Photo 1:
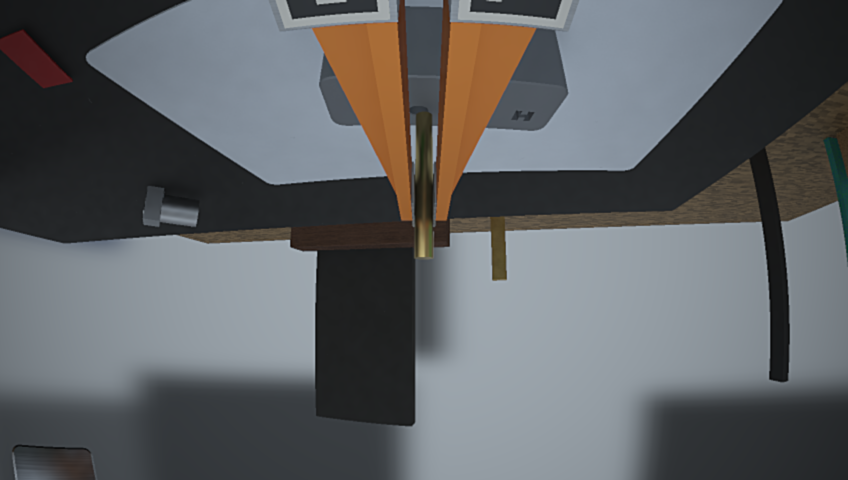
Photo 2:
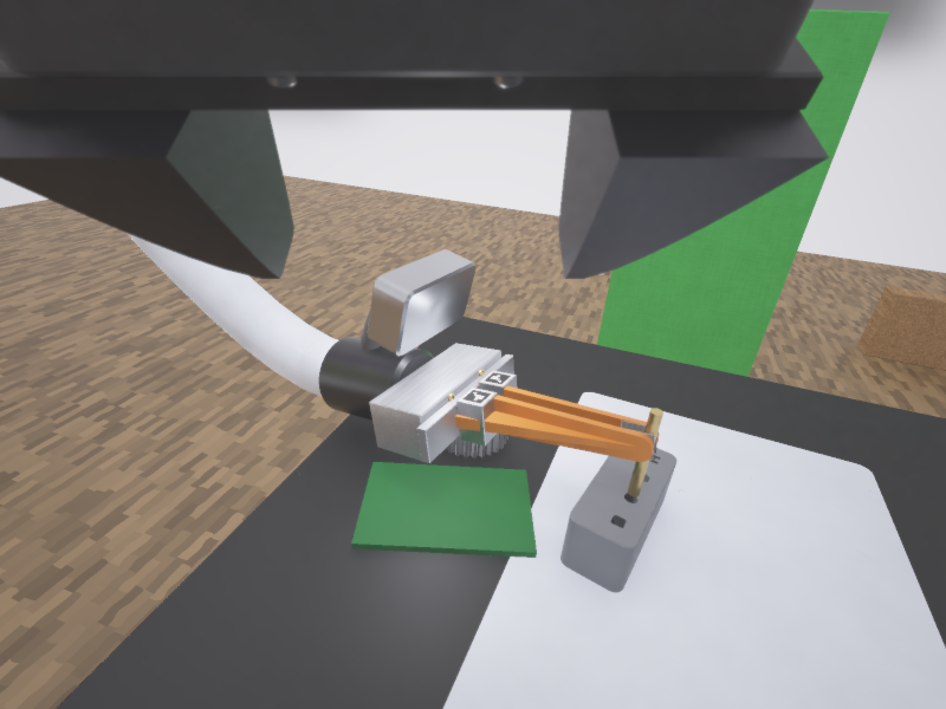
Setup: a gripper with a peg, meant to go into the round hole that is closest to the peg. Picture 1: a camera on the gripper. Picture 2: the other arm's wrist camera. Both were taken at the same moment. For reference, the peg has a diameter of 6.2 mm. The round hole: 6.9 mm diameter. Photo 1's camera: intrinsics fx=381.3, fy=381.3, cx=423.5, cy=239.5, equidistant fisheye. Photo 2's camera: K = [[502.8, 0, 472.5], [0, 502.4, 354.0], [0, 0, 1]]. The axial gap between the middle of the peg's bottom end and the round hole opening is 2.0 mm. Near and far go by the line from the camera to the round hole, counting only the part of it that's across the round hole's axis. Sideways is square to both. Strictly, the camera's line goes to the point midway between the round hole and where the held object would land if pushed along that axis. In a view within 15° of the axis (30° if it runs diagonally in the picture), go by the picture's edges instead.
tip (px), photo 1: (424, 115)
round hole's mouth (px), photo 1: (418, 110)
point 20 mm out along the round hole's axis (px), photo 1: (417, 160)
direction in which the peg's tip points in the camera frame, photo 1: [0.00, -0.98, 0.19]
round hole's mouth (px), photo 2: (631, 498)
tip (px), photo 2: (633, 492)
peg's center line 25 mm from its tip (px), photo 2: (644, 455)
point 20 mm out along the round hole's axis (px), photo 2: (640, 469)
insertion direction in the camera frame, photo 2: [-0.07, 0.87, 0.48]
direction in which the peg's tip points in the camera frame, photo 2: [-0.06, 0.87, 0.48]
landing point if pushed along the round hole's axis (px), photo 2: (632, 495)
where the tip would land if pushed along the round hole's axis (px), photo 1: (424, 110)

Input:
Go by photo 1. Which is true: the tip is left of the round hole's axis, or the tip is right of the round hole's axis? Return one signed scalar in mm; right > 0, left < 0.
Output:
2.2

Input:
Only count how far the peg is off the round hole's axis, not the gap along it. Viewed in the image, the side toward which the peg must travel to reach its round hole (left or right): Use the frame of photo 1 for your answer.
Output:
Left
